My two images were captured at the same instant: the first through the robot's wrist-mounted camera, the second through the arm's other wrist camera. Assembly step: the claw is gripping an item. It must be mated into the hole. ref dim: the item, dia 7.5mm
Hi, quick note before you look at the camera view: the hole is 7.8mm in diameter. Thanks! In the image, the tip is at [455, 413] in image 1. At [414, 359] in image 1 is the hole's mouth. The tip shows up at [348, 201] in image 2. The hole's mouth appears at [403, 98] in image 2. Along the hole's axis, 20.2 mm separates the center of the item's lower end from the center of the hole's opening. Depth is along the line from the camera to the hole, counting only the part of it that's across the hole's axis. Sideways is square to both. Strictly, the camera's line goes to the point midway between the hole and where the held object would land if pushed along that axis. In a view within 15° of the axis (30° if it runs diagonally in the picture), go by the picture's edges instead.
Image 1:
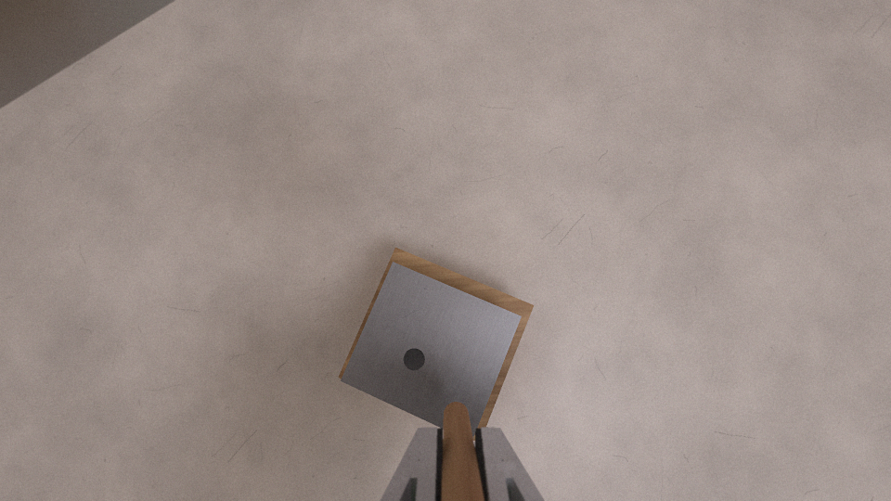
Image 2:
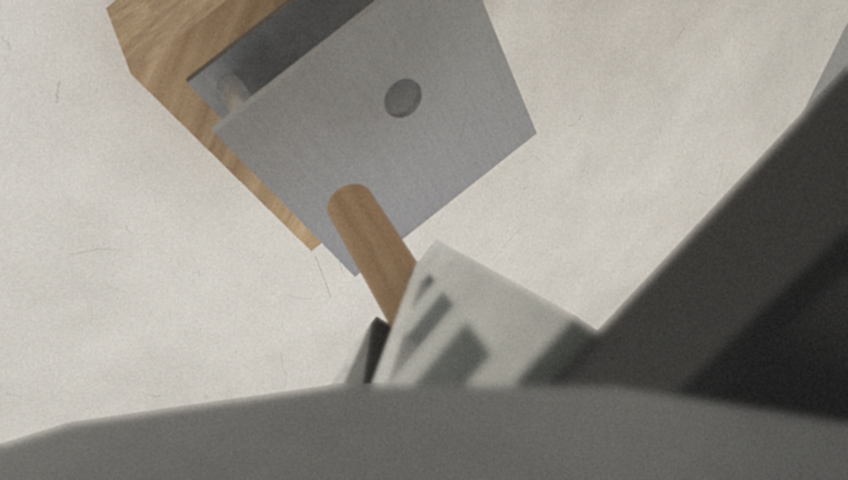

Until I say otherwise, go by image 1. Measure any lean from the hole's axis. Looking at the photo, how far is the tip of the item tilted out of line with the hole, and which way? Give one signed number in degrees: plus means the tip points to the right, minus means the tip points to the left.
-3°
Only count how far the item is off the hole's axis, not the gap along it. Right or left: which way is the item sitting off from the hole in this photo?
right
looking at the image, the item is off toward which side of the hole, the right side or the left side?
the right side
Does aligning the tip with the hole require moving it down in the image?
No
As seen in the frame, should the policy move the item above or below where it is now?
Above
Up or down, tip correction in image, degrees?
Down 2°
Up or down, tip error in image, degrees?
Up 2°
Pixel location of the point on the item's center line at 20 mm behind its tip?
[458, 440]
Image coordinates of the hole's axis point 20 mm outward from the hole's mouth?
[405, 369]
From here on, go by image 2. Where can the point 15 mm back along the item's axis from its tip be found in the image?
[384, 260]
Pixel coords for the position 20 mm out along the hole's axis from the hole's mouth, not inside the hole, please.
[457, 147]
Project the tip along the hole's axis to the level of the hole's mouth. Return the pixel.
[305, 142]
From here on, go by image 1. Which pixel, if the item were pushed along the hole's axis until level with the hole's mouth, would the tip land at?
[457, 396]
